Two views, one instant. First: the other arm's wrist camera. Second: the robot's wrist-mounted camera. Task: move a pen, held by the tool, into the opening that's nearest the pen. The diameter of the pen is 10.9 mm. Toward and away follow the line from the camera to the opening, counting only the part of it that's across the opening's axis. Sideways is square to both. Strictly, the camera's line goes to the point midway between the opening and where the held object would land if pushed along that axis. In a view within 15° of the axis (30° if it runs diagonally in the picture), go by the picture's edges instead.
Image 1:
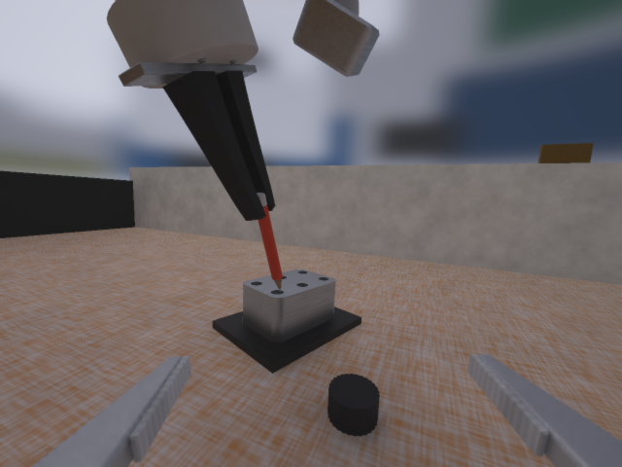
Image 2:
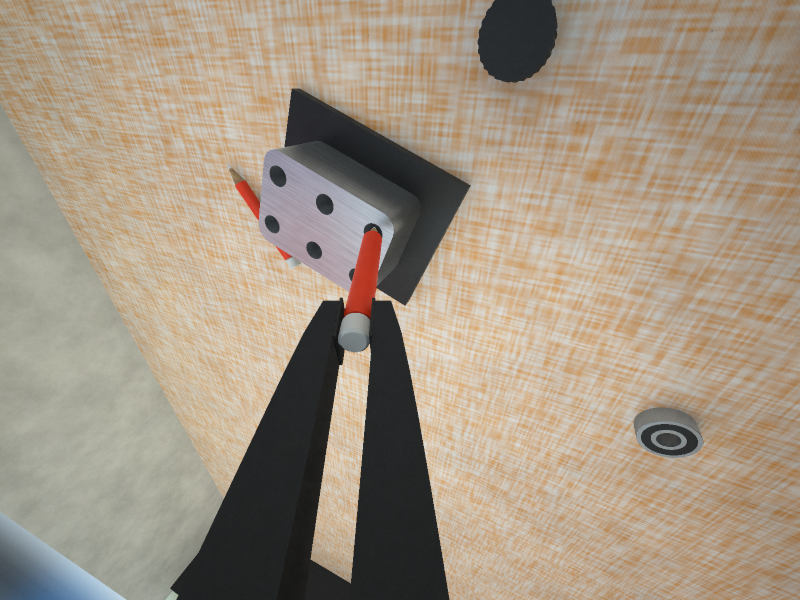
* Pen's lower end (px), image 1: (280, 291)
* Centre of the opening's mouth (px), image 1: (277, 292)
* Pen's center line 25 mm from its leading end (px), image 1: (276, 271)
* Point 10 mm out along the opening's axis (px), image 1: (277, 282)
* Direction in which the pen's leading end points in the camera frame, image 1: [0.12, 0.87, 0.48]
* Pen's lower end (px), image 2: (374, 227)
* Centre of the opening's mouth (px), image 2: (373, 233)
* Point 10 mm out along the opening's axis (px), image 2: (365, 239)
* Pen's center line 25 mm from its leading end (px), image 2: (371, 244)
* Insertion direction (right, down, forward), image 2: [0.40, -0.51, 0.77]
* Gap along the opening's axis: 2.8 mm
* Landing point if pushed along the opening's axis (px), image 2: (376, 226)
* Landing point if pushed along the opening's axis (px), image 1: (280, 293)

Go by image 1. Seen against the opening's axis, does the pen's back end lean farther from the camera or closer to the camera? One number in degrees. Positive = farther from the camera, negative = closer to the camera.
-21

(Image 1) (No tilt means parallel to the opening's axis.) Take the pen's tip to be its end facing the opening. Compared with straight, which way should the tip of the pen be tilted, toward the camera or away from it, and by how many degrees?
Toward the camera, 21°

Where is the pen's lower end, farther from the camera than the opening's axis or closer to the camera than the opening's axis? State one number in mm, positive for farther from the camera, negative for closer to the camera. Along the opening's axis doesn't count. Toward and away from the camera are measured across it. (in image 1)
-4.8

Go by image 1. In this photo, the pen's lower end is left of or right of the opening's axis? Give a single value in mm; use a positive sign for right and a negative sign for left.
3.3

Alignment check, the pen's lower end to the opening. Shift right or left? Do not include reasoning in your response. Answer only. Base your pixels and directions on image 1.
Left

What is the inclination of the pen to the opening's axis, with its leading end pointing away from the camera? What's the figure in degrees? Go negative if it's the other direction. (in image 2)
18

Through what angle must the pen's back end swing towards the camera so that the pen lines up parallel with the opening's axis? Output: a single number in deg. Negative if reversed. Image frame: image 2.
-18
